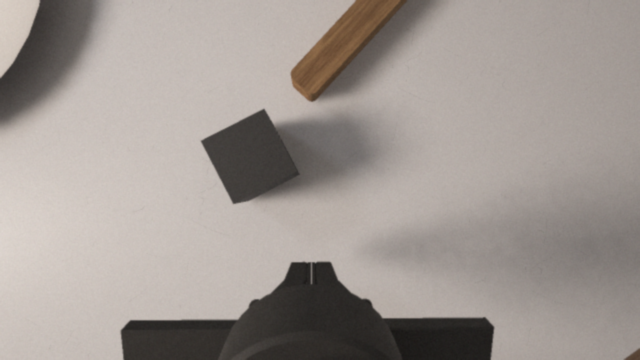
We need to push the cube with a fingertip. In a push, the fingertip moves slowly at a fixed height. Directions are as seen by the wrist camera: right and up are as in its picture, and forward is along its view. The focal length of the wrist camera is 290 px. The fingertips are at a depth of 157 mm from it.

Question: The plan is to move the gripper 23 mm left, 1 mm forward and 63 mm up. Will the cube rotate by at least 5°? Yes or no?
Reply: Yes

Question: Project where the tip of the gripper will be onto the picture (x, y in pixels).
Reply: [269, 153]

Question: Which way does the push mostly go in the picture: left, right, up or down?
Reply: up

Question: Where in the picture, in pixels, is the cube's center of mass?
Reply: [255, 159]

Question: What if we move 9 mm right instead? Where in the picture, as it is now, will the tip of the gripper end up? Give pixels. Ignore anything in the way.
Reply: [328, 269]

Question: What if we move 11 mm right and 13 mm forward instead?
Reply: [329, 263]

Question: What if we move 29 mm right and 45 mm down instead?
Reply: [364, 354]

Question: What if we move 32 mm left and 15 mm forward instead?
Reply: [258, 262]

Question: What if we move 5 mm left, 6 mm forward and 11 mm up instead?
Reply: [303, 247]
